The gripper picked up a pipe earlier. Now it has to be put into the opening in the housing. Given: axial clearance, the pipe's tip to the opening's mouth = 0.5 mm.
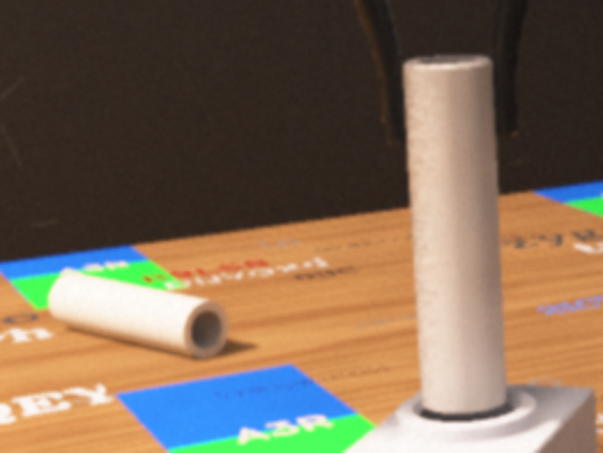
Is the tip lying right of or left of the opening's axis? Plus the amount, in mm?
0.6 mm left
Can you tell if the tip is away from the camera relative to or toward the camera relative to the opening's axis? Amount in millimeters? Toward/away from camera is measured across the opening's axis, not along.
Unclear from this view: probably between 2.0 mm toward and 8.0 mm away. A closer look or another angle would help.
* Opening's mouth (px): (466, 406)
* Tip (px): (464, 400)
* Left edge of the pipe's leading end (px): (422, 402)
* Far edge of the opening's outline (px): (465, 391)
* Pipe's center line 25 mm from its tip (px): (460, 319)
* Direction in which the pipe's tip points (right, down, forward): [0.03, 0.97, 0.23]
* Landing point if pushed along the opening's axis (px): (464, 401)
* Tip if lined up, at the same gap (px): (466, 404)
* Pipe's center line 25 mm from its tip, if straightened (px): (459, 319)
